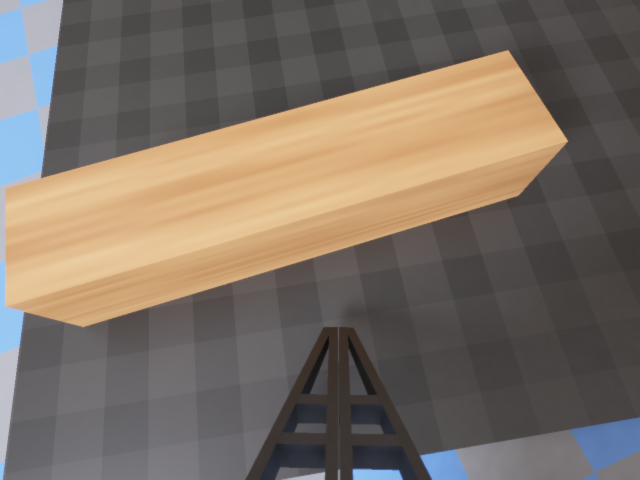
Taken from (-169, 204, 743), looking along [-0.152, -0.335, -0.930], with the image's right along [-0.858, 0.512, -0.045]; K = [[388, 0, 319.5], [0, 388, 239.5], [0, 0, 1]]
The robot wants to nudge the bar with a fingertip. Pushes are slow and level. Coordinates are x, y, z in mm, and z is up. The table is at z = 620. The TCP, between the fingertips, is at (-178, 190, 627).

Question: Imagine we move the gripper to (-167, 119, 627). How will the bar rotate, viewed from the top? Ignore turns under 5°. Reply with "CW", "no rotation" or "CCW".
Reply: CW

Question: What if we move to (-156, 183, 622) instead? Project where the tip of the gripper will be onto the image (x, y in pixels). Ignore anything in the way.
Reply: (266, 351)

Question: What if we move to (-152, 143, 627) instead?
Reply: (194, 245)
